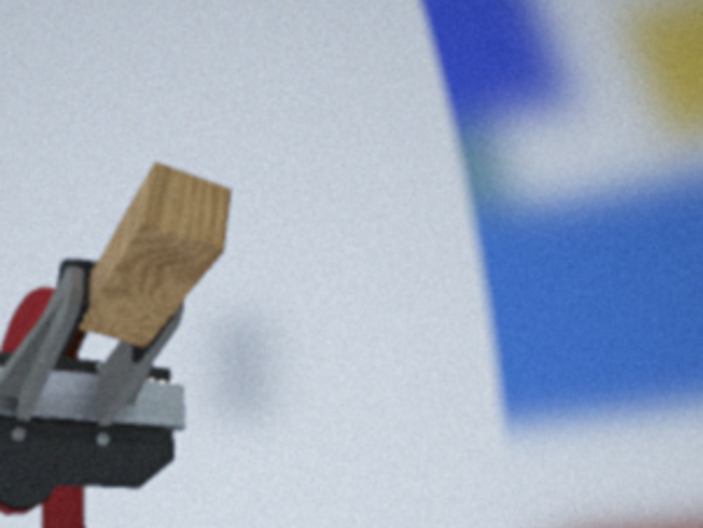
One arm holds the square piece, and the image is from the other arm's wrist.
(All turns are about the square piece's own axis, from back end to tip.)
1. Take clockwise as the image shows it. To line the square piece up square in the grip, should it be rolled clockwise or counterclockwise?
counterclockwise
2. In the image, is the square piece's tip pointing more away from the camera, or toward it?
toward
